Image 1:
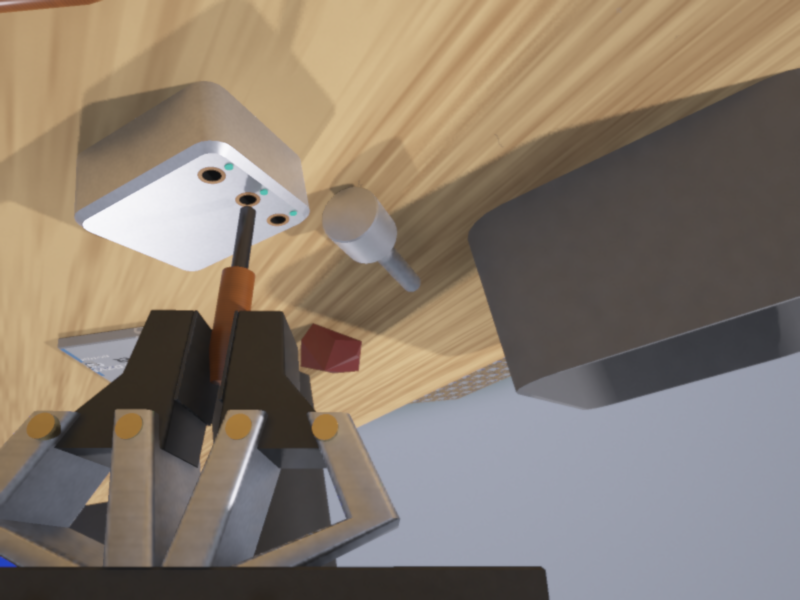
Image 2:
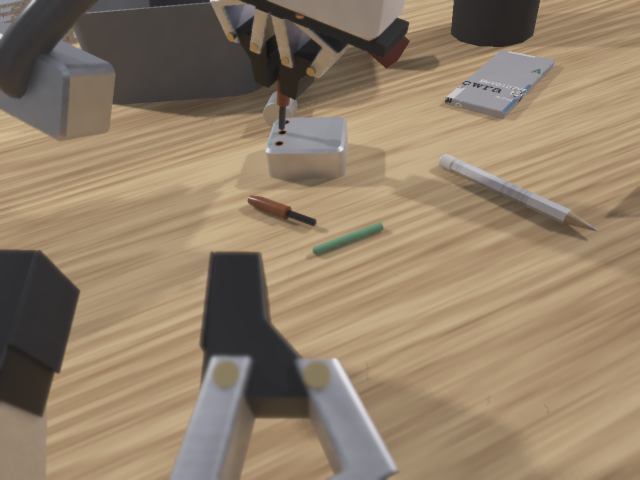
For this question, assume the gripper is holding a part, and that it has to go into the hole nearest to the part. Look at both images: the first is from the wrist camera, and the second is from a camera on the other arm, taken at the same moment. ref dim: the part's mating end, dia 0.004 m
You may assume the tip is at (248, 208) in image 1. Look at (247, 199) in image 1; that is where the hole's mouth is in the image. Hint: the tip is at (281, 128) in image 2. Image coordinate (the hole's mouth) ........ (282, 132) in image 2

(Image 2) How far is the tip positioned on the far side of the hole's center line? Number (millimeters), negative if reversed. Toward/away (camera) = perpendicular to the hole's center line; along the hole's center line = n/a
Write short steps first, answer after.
Image 2: tip at (281, 128), hole at (282, 132)
Image 1: tip at (248, 208), hole at (247, 199)
Let g be the gap along the axis, d the offset away from image 2's camera, and s the offset to the right in image 2
s ≈ -0.3 mm
In image 2 it looks 2.5 mm out along the axis: 0.87 g + 0.5 d = 2.5
In image 1 it looks -0.1 mm across the axis (right is positive): 0.76 d - 0.65 s = -0.1
Solving: g = 3.1 mm, d = -0.4 mm
Answer: -0.4
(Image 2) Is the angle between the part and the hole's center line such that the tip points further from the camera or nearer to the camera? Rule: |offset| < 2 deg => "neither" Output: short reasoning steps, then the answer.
Tip at (281, 128)
20 mm back along its center line: (283, 100)
If it were straight, that would be at (277, 97)
The difference has a component of 2.3 px nearer to the camera
At about 0.81 px/mm, that's 2.3 / 0.81 = 2.8 mm
Its rear end leans asin(2.8 / 20) = 8° that way, so its tip points further from the camera
Answer: Further
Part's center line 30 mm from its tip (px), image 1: (231, 321)
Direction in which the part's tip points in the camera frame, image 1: [0.00, -0.92, 0.39]
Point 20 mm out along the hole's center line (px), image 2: (278, 102)
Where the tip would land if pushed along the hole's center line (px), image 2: (282, 132)
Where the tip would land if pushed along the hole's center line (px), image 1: (247, 198)
